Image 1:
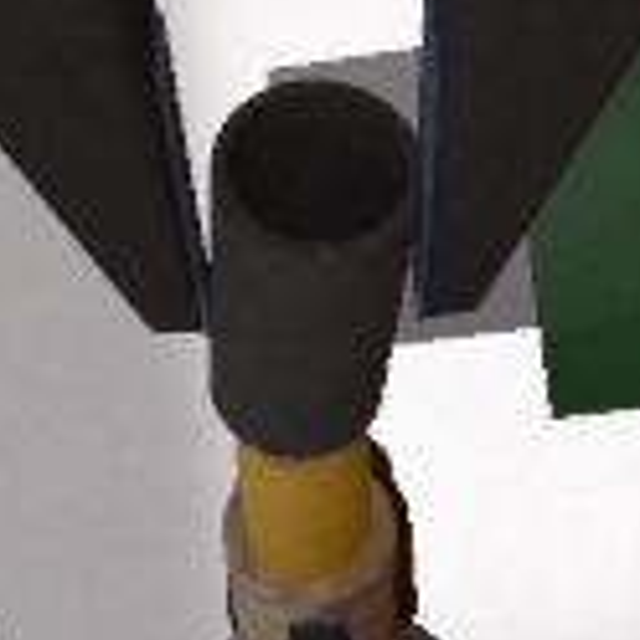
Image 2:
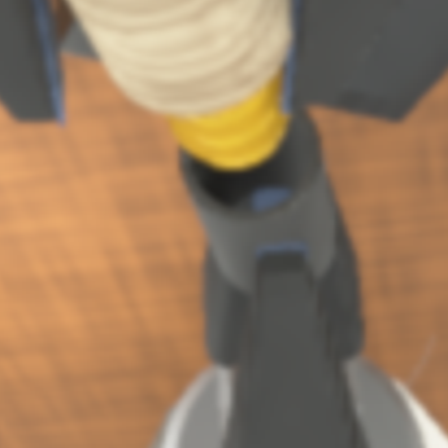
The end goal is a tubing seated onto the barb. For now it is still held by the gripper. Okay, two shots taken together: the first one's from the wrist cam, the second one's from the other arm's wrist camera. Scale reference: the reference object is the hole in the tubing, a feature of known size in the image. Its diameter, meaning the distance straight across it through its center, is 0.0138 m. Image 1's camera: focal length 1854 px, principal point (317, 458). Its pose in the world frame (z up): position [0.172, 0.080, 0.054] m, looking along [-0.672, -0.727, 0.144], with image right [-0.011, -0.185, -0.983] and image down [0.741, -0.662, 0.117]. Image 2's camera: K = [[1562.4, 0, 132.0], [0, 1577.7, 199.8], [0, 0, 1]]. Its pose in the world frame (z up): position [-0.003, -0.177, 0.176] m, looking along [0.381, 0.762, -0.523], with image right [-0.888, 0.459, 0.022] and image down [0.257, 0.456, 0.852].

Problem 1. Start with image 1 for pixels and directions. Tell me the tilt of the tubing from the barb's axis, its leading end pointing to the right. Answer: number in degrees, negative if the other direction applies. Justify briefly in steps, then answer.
Leading end at (296, 382)
30 mm back along its center line: (314, 204)
If it were straight, that would be at (279, 183)
The difference has a component of 32.6 px to the right
At about 12.78 px/mm, that's 32.6 / 12.78 = 2.6 mm
Its rear end leans asin(2.6 / 30) = 5° that way, so its leading end points to the left
Answer: -5

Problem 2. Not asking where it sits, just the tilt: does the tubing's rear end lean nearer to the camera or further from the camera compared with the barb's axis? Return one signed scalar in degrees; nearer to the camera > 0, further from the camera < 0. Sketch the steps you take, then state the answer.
If it were straight, the tubing would be seen about 32° from end-on
It's seen about 28° from end-on
Its rear end leans 32 - 28 = 4° nearer to the camera, so its leading end points further from the camera
Answer: 4
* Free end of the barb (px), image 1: (300, 425)
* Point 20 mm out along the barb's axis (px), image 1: (290, 310)
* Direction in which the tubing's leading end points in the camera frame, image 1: [-0.06, 0.43, 0.90]
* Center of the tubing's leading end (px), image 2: (249, 151)
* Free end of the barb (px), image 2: (237, 121)
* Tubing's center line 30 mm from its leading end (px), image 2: (271, 227)
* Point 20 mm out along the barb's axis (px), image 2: (267, 191)
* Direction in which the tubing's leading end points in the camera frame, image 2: [-0.17, -0.30, -0.94]
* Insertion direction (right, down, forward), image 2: [-0.24, -0.37, -0.90]
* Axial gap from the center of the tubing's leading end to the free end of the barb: 8.1 mm
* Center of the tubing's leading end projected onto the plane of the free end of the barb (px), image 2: (236, 121)
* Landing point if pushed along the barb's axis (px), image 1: (300, 425)
